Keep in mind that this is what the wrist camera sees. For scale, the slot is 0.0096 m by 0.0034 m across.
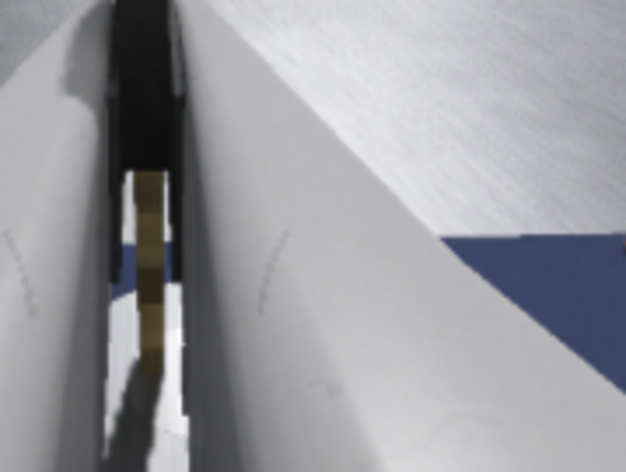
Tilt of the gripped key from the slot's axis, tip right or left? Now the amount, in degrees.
1° left

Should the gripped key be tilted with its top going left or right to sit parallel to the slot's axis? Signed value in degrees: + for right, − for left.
-1

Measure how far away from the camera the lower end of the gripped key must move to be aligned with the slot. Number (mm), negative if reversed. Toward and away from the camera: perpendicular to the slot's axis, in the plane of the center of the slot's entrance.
-1.9

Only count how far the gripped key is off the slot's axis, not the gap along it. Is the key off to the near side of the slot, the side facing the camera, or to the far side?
far

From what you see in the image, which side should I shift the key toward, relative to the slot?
The right

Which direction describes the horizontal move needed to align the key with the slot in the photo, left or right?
Right
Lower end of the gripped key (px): [153, 364]
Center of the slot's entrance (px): [196, 378]
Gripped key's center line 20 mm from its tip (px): [149, 206]
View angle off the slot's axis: 45°

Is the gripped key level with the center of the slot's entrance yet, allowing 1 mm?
Yes
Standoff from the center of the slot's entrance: 0.2 mm
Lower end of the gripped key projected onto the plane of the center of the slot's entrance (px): [153, 365]
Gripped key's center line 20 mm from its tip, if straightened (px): [147, 206]
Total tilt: 1°
